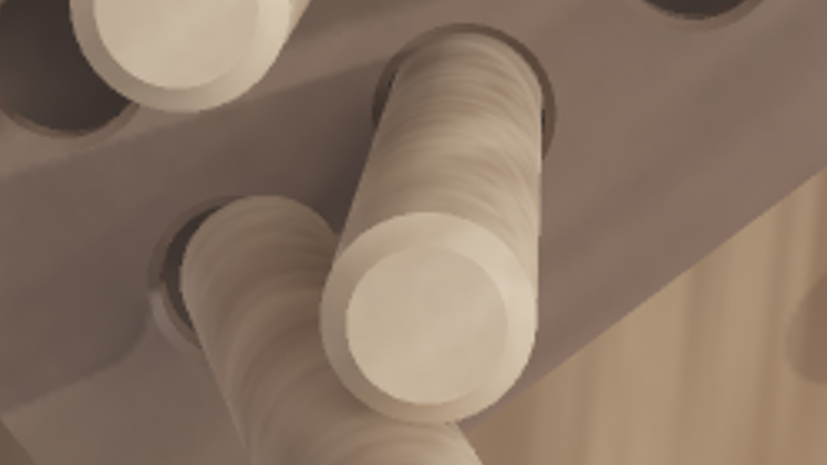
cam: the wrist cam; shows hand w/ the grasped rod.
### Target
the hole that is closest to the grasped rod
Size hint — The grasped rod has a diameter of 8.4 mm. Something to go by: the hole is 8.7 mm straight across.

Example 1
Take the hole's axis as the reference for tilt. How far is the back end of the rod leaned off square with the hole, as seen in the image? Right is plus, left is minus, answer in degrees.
13°
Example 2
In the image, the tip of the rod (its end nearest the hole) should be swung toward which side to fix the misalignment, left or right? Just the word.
right
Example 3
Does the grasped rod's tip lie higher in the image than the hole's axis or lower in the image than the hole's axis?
Higher
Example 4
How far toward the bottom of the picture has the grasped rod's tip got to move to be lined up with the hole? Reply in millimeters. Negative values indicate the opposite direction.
3
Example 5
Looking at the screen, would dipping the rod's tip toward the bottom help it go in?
Yes
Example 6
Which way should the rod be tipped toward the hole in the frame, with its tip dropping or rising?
dropping
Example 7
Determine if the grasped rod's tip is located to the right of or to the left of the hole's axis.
Right
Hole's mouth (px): x=238, y=284
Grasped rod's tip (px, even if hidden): x=260, y=270
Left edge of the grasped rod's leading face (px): x=199, y=273
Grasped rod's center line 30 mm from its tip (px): x=353, y=448
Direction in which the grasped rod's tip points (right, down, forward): [-0.23, -0.18, 0.96]
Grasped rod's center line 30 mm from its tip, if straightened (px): x=192, y=425
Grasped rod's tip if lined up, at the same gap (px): x=220, y=322
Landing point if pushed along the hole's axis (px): x=275, y=234
